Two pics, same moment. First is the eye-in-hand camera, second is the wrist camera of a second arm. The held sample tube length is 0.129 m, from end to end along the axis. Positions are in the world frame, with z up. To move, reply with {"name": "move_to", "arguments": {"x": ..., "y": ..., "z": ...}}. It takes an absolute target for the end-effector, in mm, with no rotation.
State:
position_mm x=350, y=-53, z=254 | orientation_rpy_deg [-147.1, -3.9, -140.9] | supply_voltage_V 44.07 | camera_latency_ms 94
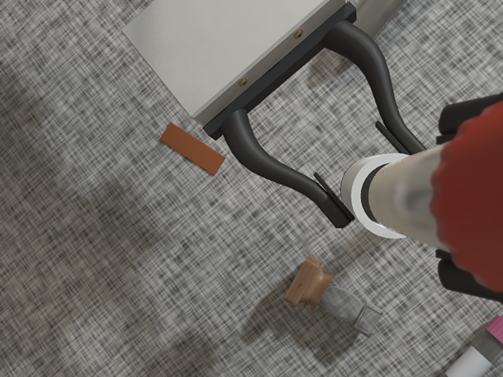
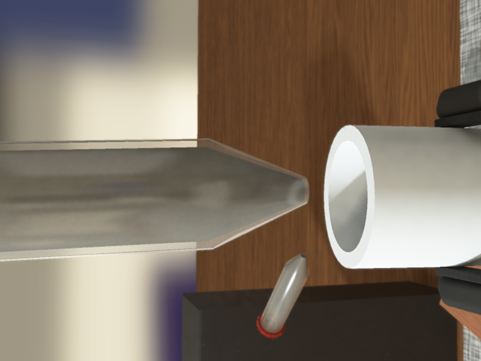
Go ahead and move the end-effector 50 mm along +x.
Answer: {"name": "move_to", "arguments": {"x": 400, "y": -53, "z": 254}}
